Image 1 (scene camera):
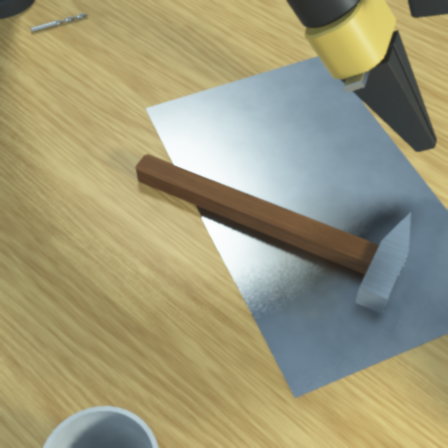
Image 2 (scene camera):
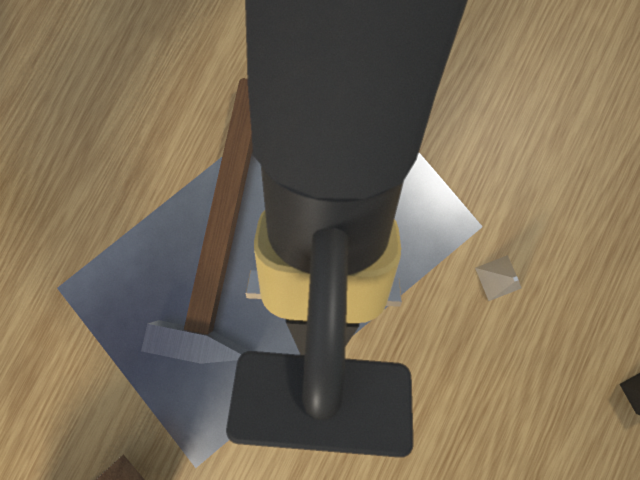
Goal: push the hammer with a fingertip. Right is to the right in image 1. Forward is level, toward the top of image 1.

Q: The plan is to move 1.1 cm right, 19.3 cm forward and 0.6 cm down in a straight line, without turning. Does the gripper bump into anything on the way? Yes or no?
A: No
